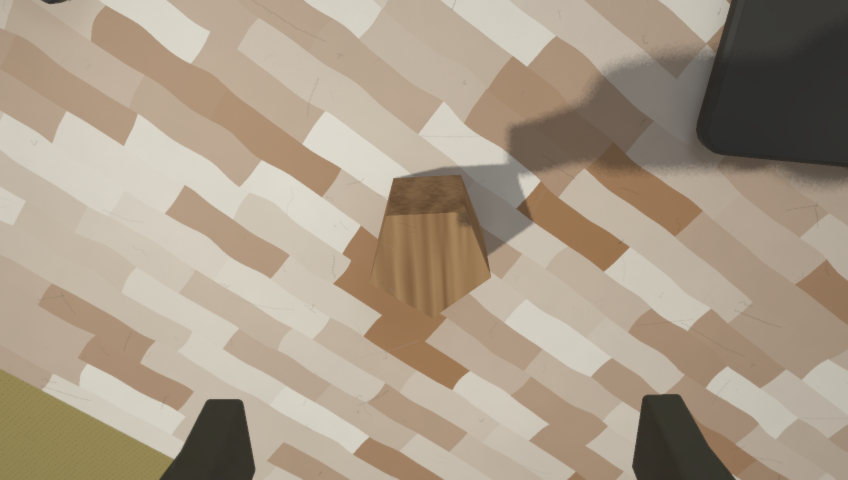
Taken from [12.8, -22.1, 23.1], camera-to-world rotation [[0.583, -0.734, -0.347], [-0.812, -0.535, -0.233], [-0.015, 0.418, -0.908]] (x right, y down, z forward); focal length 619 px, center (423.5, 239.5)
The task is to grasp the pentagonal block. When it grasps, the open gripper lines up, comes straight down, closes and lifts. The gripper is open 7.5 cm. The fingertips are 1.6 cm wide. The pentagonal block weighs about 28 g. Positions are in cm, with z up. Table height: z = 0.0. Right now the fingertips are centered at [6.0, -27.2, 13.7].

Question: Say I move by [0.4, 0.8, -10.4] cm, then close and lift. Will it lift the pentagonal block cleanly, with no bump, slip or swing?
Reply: Yes

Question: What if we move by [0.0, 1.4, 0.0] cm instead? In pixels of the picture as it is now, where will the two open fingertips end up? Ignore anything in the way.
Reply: [188, 402] and [583, 398]
